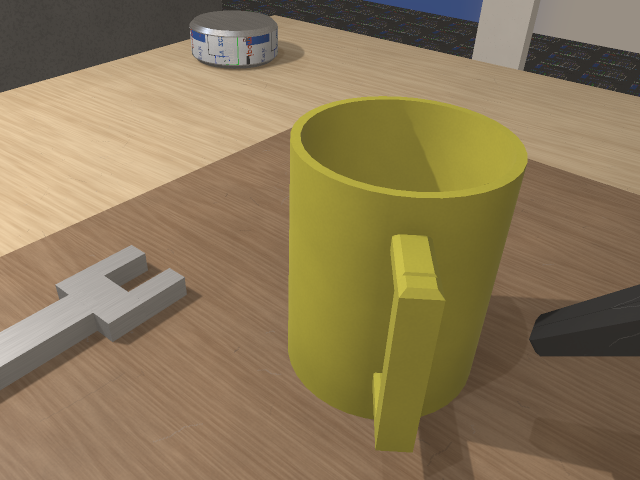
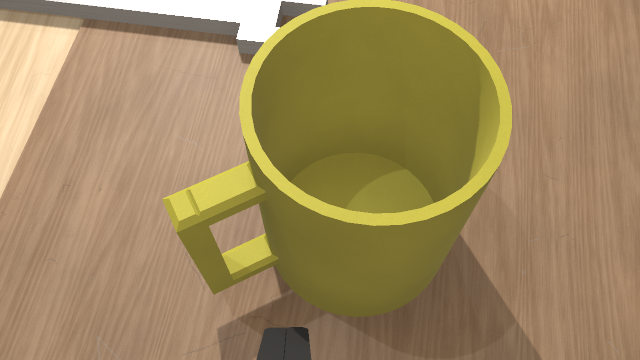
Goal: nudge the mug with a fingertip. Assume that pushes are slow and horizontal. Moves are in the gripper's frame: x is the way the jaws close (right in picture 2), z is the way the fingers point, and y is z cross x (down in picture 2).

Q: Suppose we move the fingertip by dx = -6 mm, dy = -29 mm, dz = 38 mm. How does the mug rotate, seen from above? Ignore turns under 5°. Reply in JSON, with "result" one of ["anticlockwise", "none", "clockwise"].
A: {"result": "clockwise"}
